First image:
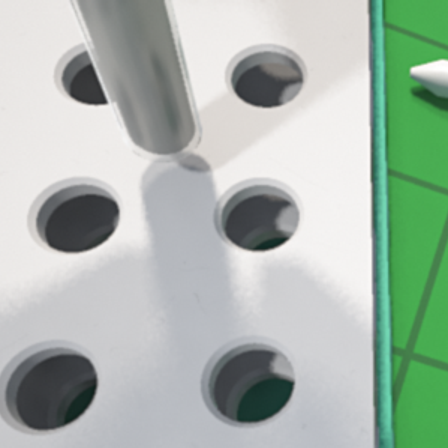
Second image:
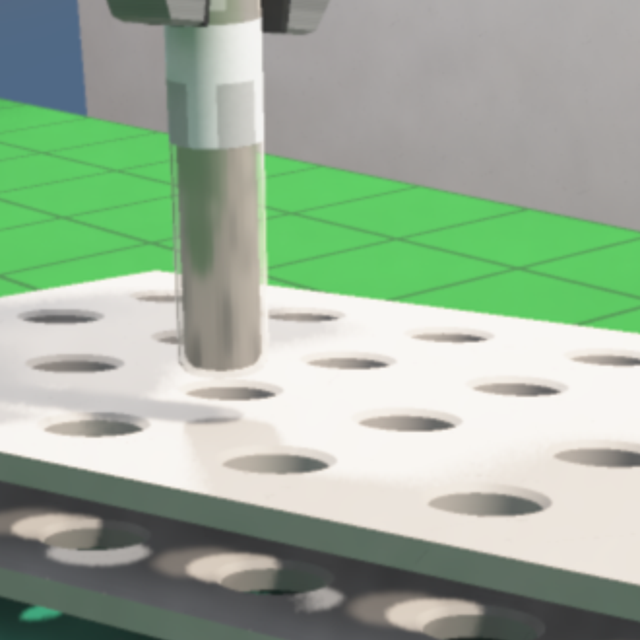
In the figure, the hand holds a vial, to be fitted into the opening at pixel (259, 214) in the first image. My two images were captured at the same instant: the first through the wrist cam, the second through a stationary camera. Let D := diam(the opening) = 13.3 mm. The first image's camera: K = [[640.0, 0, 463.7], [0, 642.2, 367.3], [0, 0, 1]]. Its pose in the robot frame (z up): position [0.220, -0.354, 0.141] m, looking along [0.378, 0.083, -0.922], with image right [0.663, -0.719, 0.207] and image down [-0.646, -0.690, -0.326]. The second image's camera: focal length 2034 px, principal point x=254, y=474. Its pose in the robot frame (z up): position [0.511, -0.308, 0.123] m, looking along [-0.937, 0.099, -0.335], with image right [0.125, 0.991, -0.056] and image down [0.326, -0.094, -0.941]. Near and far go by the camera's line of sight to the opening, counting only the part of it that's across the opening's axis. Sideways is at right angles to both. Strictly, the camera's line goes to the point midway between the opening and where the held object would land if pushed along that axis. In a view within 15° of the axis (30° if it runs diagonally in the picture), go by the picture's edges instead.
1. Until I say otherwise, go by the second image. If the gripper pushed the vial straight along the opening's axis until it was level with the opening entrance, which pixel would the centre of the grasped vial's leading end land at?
x=222, y=418

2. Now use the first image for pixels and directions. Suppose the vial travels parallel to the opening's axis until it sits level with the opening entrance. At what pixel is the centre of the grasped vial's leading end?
x=178, y=162

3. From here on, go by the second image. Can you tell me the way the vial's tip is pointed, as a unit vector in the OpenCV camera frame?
[0.03, 0.93, 0.36]

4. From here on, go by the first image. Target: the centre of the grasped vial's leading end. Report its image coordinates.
x=163, y=135

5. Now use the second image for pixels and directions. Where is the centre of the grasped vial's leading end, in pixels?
x=223, y=366

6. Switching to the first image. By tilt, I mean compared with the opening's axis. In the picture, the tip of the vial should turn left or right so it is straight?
right

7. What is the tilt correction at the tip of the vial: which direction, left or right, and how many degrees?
Right, 7°

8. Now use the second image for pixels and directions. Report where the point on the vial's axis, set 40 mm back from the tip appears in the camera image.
x=213, y=63

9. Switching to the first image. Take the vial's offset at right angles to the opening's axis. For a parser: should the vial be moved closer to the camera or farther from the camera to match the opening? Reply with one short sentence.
It should be moved closer to the camera.

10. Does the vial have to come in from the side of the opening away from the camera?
Yes

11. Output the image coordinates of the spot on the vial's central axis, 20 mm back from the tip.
x=131, y=32

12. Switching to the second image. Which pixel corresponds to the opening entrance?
x=93, y=424

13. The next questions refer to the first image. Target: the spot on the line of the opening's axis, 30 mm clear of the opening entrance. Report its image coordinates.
x=209, y=84

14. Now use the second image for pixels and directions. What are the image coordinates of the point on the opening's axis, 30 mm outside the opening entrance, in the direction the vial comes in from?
x=92, y=195
